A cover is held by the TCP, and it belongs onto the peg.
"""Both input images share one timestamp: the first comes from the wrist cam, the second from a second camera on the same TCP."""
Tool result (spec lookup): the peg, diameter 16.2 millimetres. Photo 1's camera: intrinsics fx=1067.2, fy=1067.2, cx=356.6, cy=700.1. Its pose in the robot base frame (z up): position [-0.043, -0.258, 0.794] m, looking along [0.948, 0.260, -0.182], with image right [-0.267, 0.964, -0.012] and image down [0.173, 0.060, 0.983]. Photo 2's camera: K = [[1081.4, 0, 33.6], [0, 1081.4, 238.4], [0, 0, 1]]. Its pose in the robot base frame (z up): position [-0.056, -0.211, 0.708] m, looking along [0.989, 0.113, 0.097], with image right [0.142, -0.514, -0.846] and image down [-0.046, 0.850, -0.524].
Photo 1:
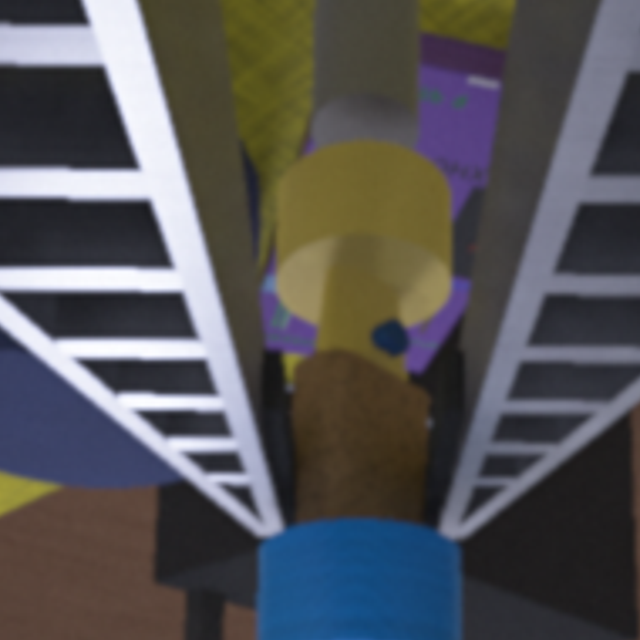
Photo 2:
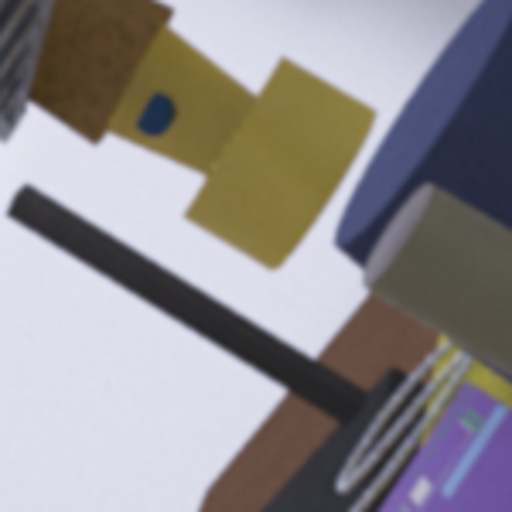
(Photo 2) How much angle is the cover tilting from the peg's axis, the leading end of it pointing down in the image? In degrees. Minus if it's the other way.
0
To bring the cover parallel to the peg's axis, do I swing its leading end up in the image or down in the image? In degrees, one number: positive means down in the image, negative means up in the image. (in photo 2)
0
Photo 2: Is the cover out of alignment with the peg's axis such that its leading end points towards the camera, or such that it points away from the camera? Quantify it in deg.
0°
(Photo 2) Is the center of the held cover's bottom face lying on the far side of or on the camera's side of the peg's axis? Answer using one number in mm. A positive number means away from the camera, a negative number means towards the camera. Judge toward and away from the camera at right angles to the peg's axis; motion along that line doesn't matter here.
0
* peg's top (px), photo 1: (365, 132)
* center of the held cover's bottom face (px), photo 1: (364, 198)
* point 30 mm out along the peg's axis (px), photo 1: (363, 317)
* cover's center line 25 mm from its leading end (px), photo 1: (362, 355)
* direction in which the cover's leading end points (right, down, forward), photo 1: [0.01, -0.98, 0.18]
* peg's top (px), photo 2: (395, 235)
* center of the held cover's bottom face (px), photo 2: (323, 192)
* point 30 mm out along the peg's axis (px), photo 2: (201, 119)
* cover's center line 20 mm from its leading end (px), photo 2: (195, 115)
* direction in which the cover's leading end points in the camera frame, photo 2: [0.85, 0.52, -0.10]
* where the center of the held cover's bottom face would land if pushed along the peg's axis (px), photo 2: (395, 235)
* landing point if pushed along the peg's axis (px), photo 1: (365, 132)
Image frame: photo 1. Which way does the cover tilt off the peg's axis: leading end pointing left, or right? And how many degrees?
0°
